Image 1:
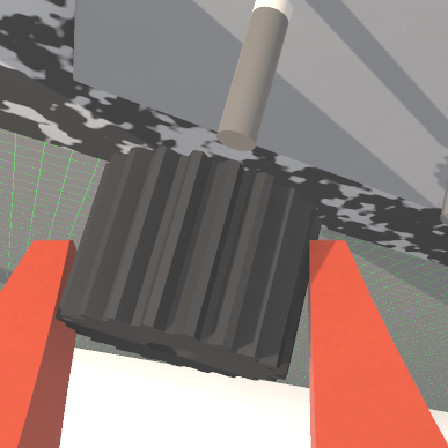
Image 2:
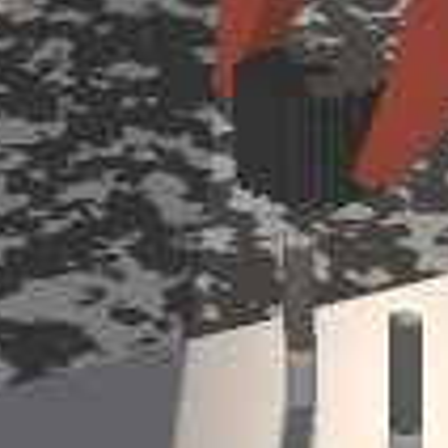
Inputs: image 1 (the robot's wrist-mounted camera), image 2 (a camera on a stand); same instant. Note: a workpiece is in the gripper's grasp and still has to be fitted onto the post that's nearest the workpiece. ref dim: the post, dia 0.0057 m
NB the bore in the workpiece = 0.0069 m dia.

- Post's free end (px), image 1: (236, 140)
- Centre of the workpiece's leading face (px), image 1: (214, 201)
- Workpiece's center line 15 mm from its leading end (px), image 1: (184, 309)
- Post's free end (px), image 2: (298, 241)
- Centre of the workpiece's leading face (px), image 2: (315, 175)
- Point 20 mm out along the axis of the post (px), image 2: (295, 138)
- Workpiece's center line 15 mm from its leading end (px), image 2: (314, 98)
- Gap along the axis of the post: 11 mm
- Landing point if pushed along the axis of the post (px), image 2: (316, 233)
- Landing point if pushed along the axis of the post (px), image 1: (235, 125)
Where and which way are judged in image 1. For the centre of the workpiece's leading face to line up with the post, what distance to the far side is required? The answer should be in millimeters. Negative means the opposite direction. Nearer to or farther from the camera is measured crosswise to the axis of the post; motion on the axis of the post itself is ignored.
+5
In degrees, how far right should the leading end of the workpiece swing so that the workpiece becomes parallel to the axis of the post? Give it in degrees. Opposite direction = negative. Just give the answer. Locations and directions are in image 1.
+0.3
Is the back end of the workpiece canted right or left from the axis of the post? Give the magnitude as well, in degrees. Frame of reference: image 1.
0.3° right
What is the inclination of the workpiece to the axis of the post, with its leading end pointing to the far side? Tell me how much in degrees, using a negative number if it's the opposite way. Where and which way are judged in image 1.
0.0
